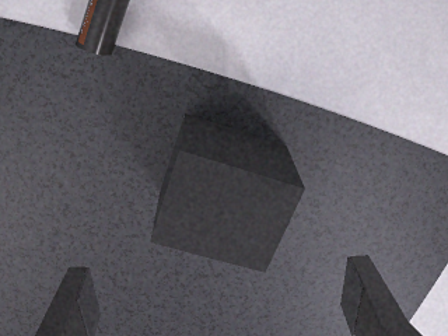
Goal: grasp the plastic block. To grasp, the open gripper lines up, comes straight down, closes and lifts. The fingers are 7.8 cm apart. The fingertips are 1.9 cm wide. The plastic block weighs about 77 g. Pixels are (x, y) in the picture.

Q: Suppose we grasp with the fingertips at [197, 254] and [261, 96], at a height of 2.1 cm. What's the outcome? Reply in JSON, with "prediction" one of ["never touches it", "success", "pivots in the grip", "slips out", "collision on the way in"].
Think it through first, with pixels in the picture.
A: Way in: clear.
The fingers overlap it by 2.3 cm from their tips.
Width at the pads: 4.0 cm
Once gripped, the pads press on it head-on.
Weight: about 77 g
Center of mass: [223, 190], 0.1 cm horizontally from the middle of where it's gripped
The pads can hold that.
Answer: {"prediction": "success"}
